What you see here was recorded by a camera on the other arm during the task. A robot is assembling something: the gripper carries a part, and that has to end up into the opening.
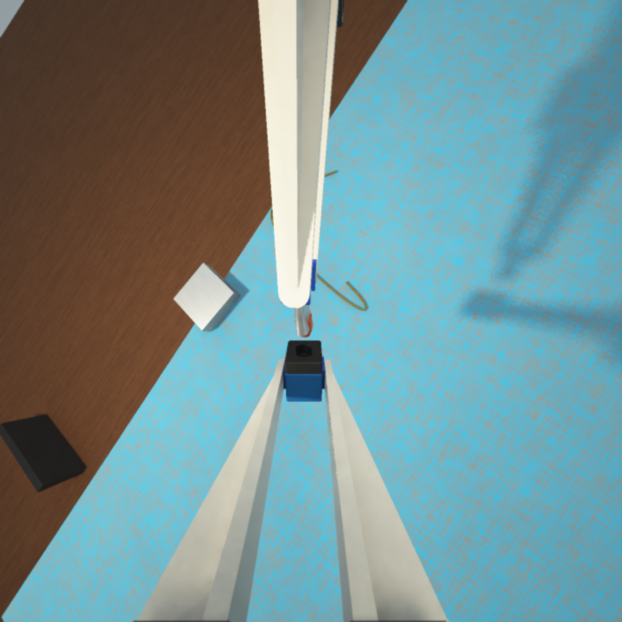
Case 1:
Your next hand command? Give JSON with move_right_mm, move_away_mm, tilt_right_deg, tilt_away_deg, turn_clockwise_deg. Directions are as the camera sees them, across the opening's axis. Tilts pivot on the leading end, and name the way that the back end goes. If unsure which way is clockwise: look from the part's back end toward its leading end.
{"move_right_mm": -1.0, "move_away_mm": 3.6, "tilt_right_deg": 8, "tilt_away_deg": 8, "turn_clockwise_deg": -7}
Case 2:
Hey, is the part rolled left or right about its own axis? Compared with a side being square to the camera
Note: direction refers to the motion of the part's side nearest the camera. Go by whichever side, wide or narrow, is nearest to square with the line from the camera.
Left
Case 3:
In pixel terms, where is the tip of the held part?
(305, 333)
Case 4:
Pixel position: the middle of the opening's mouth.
(304, 350)
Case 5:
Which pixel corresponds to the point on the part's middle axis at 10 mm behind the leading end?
(302, 315)
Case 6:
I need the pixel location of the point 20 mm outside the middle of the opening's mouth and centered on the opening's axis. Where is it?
(303, 314)
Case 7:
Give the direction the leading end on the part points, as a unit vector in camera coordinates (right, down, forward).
[0.13, 0.86, 0.49]
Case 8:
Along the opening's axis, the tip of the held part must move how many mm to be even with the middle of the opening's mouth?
11.9 mm
